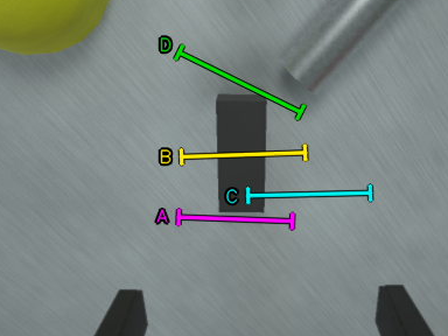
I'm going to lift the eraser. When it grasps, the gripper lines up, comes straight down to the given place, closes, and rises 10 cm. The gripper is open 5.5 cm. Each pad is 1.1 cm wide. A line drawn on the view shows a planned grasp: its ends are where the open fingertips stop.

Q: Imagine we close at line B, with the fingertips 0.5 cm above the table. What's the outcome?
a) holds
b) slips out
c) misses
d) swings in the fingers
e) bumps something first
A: a
